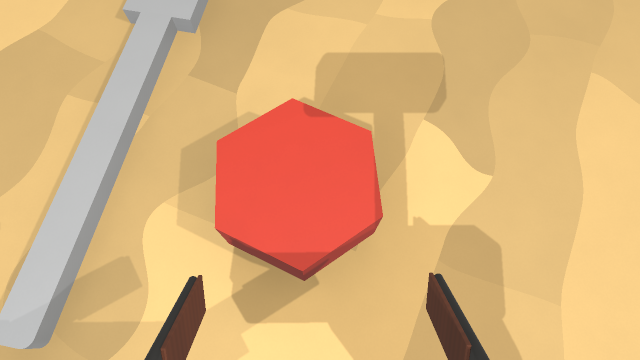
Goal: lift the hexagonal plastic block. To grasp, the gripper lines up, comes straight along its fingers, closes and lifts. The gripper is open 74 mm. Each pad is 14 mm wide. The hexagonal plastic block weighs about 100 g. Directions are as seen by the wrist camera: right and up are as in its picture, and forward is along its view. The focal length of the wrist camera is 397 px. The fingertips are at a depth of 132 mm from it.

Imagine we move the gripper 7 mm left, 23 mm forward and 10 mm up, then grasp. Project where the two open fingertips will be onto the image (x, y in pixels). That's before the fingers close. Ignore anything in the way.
(204, 249) and (394, 247)

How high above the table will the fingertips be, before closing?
32 mm

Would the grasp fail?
Yes

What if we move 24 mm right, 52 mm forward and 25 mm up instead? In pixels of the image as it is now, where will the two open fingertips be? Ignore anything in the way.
(289, 206) and (449, 204)

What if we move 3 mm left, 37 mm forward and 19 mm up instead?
(223, 222) and (397, 221)

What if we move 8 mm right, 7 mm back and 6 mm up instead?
(223, 281) and (459, 278)
